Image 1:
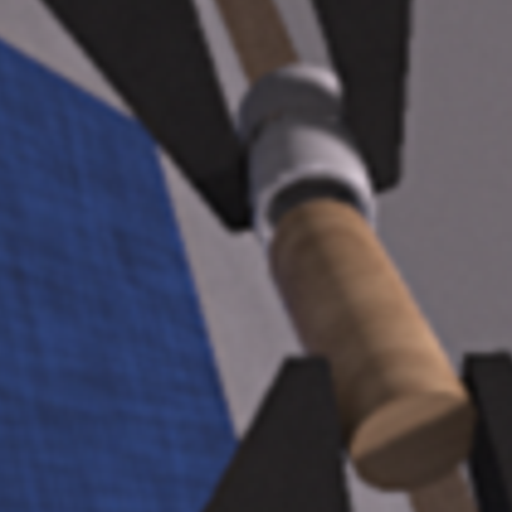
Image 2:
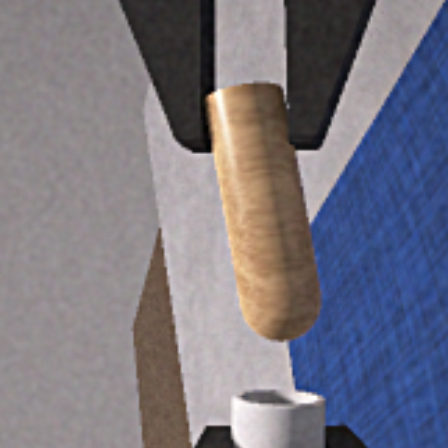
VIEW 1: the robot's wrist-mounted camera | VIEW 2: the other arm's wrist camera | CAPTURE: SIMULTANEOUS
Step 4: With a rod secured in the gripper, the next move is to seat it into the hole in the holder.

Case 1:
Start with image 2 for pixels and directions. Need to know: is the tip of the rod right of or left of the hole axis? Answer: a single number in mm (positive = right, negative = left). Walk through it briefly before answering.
Tip at [287, 340], hole at [279, 397]
Gap along the axis ≈ 11.2 mm
Pushed straight in, it lands at [285, 402]
Its miss has a component of 6.5 px right
Scale that way ≈ 5.44 px/mm
Offset = 6.5 / 5.44 = 1.2 mm
Answer: 1.2
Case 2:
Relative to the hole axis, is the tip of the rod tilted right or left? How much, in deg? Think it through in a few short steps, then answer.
Tip at [287, 340]
30 mm back along its center line: [258, 173]
If it were straight, that would be at [288, 170]
The difference has a component of 30.0 px left
At about 5.68 px/mm, that's 30.0 / 5.68 = 5.3 mm
Its back end leans asin(5.3 / 30) = 10° that way, so its tip points right
Answer: 10° right
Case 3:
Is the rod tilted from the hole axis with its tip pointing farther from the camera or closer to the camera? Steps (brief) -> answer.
If it were straight, the rod would be seen about 84° from end-on
It's seen about 86° from end-on
Its back end leans 86 - 84 = 2° farther from the camera, so its tip points closer to the camera
Answer: Closer
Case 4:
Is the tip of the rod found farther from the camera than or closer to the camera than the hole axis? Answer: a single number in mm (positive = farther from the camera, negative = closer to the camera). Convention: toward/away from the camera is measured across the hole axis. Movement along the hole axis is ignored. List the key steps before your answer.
Image 2: tip at [287, 340], hole at [279, 397]
Image 1: tip at [308, 227], hole at [314, 219]
Let g be the gap along the axis, d the offset away from image 2's camera, and s the offset to the right in image 2
s ≈ 1.2 mm
In image 2 it looks 10.0 mm out along the axis: 0.98 g + 0.18 d = 10.0
In image 1 it looks 1.0 mm out along the axis: 0.52 g + 0.85 d - 0.02 s = 1.0
Solving: g = 11.2 mm, d = -5.7 mm
Answer: -5.7
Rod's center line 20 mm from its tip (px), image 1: [350, 311]
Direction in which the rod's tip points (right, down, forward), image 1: [-0.18, -0.57, 0.80]
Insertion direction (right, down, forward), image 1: [0.00, -0.58, 0.82]
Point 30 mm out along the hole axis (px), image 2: [281, 235]
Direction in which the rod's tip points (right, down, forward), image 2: [0.17, 0.98, 0.11]
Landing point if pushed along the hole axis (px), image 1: [301, 187]
